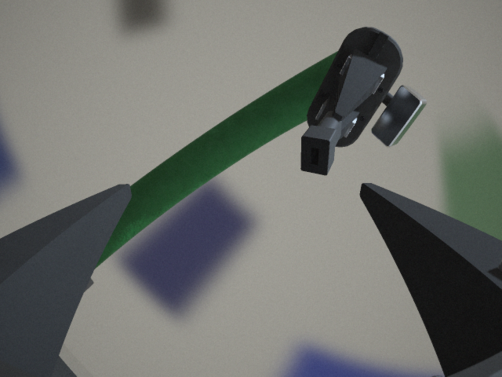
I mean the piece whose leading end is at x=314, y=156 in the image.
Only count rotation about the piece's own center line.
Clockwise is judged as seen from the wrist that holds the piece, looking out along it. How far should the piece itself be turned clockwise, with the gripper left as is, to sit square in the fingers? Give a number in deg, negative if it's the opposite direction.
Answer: -25.0
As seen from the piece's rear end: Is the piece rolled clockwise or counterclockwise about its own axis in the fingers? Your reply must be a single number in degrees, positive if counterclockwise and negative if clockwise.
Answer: -25.0
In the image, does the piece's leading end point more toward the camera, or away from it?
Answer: toward
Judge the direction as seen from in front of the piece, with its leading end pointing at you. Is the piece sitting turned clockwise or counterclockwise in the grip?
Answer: counterclockwise
